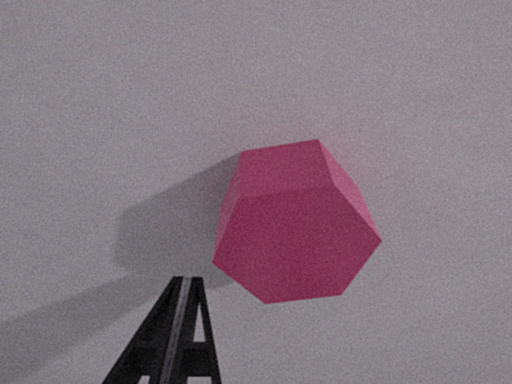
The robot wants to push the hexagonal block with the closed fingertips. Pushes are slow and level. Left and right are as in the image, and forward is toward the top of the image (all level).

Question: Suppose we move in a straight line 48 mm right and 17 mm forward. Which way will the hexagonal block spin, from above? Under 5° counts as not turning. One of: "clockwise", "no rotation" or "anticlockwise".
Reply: anticlockwise

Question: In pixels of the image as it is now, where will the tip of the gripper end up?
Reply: (326, 251)

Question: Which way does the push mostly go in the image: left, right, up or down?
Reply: right

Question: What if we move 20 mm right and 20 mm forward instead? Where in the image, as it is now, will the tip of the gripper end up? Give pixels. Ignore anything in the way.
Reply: (241, 247)

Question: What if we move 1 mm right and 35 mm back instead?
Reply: (199, 343)

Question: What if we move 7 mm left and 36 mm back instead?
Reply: (182, 344)

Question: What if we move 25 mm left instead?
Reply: (119, 286)
